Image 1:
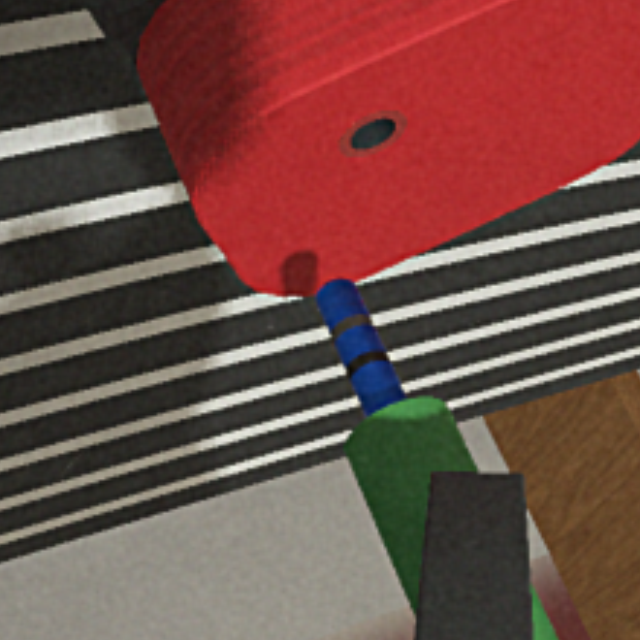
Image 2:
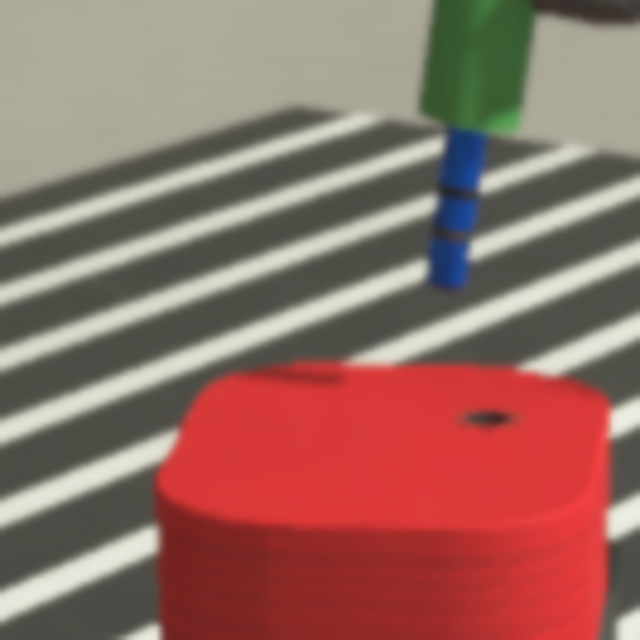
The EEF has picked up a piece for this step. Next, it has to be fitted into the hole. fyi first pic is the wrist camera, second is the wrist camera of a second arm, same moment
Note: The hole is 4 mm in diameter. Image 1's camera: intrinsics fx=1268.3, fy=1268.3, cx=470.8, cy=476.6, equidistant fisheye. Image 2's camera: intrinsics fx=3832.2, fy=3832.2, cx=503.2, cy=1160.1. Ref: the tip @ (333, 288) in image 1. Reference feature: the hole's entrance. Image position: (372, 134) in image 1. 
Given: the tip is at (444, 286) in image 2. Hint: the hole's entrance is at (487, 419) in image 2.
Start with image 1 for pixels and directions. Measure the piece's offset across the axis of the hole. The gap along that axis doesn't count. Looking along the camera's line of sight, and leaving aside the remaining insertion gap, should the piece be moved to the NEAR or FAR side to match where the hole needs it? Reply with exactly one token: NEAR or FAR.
NEAR

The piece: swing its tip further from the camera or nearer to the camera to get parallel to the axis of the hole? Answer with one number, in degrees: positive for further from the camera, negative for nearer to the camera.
-8
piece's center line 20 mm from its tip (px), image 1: (427, 498)
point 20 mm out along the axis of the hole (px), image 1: (478, 343)
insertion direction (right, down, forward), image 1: [-0.42, -0.87, 0.25]
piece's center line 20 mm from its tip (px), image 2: (479, 44)
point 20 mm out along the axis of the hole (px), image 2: (488, 175)
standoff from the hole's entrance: 8.8 mm
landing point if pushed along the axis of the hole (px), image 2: (444, 389)
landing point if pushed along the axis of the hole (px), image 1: (293, 201)
